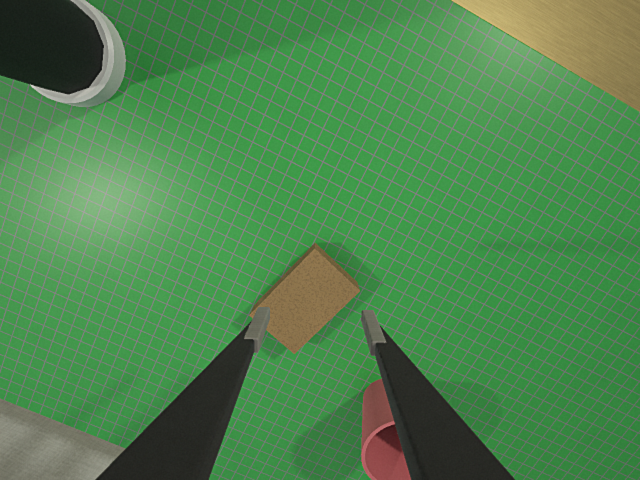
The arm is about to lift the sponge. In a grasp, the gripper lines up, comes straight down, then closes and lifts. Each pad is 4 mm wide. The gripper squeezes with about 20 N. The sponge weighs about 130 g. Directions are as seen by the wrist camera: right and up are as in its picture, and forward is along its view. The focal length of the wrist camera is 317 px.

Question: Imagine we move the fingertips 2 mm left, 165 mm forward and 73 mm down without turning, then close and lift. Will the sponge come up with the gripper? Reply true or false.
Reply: false

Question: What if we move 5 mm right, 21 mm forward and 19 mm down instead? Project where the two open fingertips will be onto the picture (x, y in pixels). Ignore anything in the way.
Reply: [284, 337] and [365, 339]

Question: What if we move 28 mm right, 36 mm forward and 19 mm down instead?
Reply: [321, 329] and [396, 331]
